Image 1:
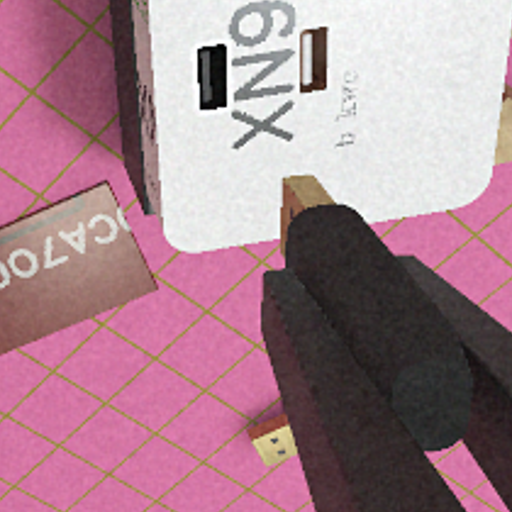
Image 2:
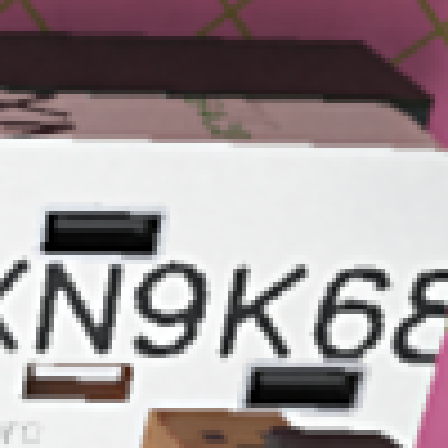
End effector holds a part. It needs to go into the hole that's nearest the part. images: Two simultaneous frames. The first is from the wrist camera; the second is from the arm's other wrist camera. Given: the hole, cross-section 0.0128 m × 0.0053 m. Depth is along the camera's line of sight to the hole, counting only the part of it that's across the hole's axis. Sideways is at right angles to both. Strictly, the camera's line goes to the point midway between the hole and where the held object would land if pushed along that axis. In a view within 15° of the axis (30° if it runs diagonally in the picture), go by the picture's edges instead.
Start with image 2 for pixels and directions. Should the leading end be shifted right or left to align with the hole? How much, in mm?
0.6 mm right

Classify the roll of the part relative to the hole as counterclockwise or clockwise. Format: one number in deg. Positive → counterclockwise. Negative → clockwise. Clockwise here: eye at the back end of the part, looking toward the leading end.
-3

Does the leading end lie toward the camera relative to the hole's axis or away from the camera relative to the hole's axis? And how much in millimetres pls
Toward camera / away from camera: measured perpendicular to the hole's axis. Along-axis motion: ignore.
0.9 mm toward
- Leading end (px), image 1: (296, 213)
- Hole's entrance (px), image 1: (212, 77)
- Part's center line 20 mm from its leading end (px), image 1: (342, 280)
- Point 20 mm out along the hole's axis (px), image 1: (246, 129)
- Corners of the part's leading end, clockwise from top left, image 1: (281, 176), (313, 173), (311, 250), (279, 253)
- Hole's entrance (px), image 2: (101, 233)
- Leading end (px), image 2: (207, 431)
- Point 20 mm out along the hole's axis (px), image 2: (147, 312)
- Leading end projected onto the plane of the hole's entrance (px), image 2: (93, 229)
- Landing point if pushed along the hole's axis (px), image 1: (210, 83)
